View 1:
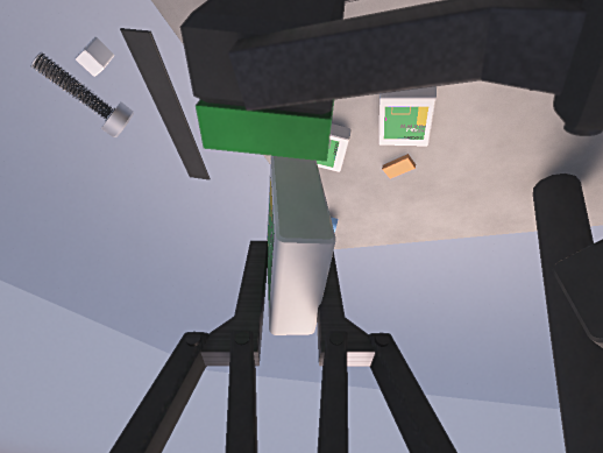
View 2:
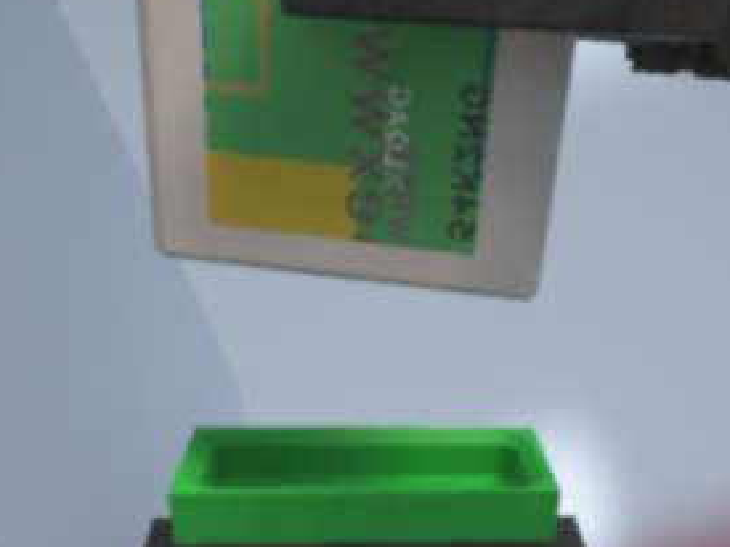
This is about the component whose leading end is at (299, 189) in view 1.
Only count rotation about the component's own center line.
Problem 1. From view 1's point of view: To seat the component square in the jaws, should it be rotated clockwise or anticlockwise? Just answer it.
Clockwise
